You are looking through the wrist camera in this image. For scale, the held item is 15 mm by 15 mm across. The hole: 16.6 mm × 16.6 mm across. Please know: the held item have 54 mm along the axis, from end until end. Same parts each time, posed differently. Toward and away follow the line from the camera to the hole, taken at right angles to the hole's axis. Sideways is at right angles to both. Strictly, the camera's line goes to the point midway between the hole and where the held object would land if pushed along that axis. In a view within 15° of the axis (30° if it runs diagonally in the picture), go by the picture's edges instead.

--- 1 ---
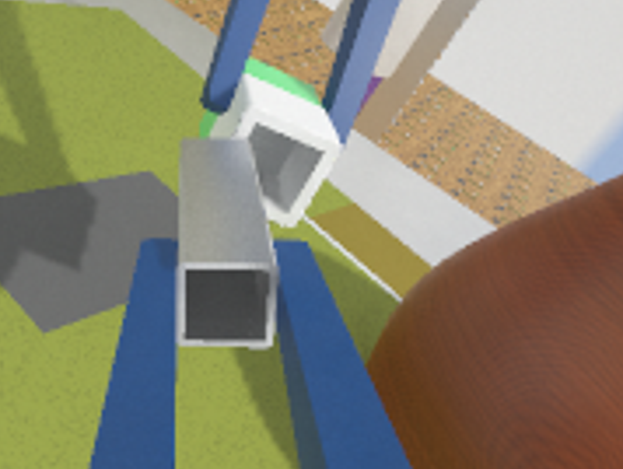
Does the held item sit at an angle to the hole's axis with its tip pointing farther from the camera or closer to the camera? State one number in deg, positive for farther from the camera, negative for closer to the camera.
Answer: 3
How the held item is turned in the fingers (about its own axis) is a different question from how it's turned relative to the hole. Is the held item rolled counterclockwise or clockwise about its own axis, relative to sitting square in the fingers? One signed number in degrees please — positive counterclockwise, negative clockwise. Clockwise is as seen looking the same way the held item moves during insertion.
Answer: 0
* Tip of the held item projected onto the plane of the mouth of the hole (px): (214, 167)
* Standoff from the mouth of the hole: 1.8 mm

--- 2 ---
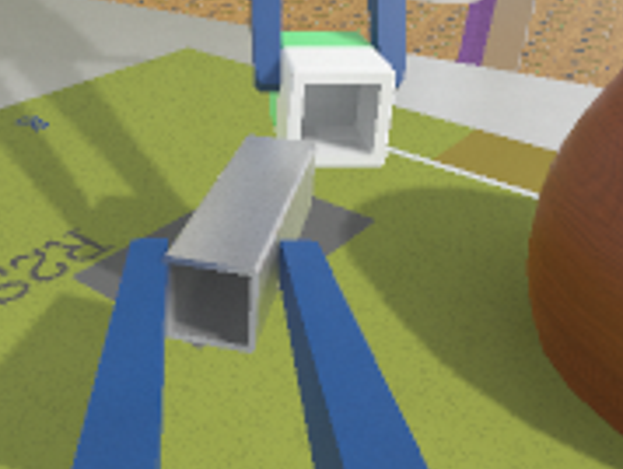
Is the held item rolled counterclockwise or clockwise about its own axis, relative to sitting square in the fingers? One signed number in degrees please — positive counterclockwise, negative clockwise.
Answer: 0
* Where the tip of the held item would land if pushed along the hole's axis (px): (272, 148)
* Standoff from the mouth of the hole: 13.7 mm

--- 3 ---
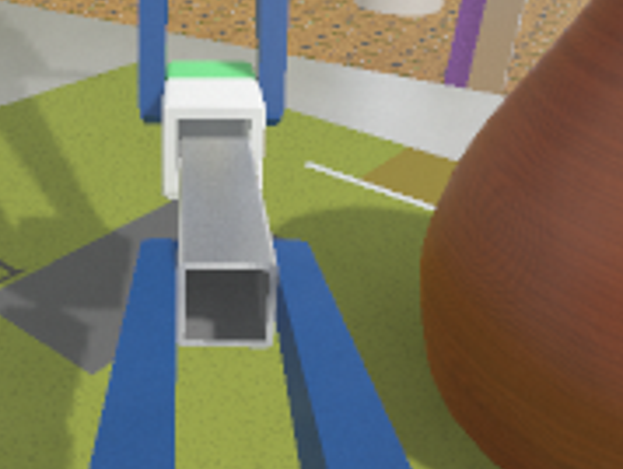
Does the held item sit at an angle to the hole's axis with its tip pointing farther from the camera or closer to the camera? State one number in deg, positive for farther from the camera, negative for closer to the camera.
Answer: 0
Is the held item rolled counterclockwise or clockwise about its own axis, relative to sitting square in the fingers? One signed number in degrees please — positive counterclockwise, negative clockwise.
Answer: 0
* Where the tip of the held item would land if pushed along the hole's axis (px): (213, 153)
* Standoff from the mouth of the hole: 10.3 mm
